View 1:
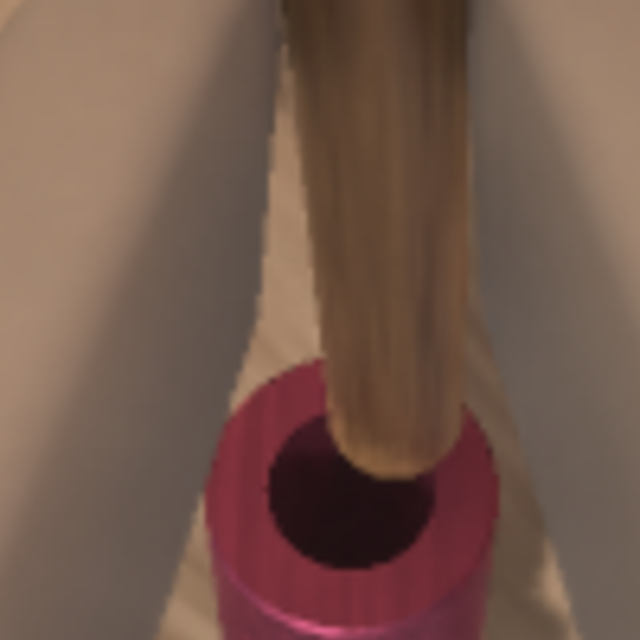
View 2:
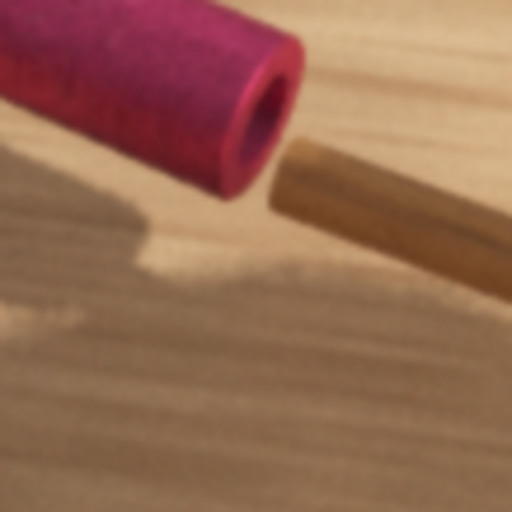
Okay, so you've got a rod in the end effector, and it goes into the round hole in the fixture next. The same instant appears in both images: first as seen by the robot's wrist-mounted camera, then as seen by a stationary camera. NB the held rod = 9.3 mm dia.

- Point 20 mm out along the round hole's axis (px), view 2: (423, 191)
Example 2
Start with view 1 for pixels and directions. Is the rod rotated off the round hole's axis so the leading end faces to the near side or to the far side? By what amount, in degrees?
3° to the far side
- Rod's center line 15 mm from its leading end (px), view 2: (408, 220)
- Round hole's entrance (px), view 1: (351, 487)
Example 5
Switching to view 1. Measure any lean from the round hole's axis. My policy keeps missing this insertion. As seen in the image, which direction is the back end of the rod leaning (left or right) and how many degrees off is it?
Left, 2 degrees
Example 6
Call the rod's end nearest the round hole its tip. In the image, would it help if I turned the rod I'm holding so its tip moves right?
No
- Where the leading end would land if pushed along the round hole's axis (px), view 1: (395, 441)
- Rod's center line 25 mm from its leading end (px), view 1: (388, 253)
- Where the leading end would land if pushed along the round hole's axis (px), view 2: (249, 157)
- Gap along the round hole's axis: 5 mm
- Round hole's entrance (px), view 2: (264, 120)
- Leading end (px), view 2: (286, 174)
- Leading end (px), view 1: (396, 412)
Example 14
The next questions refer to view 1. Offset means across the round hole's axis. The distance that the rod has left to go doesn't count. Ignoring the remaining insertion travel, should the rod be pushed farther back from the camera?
No.
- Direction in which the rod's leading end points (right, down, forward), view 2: [-0.88, -0.34, 0.33]
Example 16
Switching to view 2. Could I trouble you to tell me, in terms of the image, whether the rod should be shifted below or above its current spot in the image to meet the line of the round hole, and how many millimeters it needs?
Above, 4 mm
